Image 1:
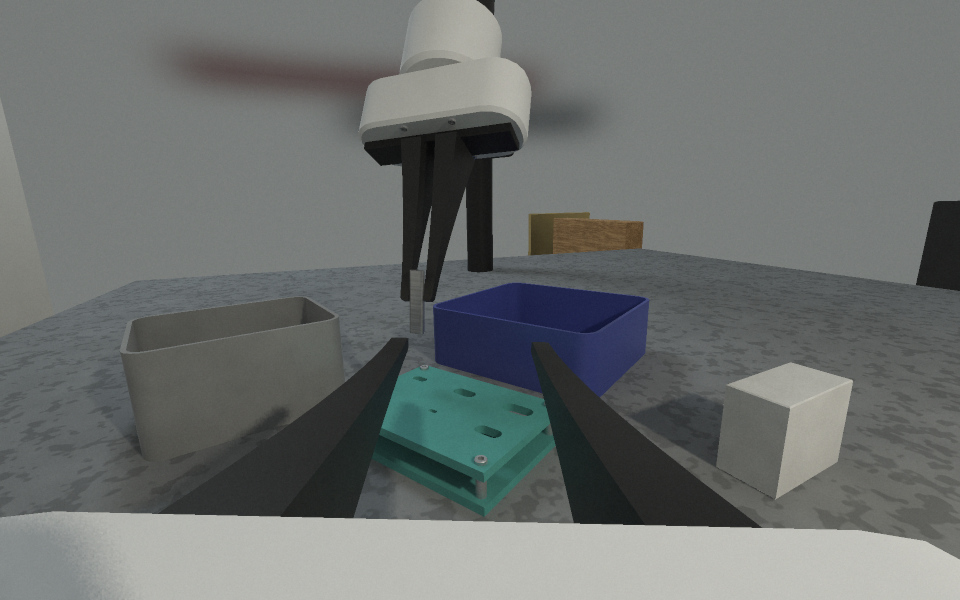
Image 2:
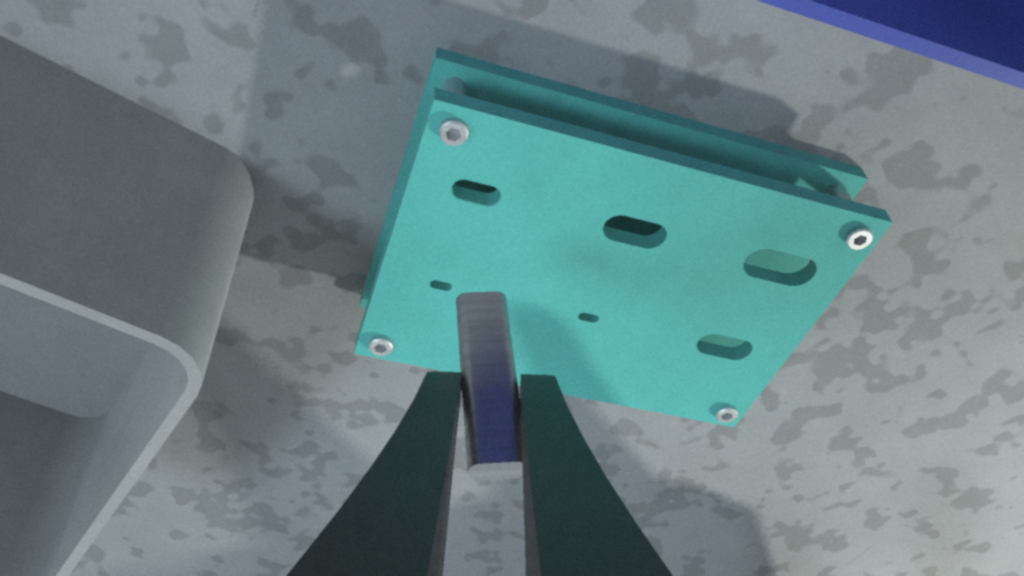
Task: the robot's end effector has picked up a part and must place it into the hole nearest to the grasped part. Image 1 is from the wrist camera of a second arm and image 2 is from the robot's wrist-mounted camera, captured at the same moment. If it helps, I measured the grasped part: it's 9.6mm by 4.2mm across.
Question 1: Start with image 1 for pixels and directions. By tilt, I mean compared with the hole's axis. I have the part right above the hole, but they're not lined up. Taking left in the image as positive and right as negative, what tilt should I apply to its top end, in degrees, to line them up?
3.0°
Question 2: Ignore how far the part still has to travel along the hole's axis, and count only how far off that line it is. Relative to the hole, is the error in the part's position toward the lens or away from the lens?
Toward the lens
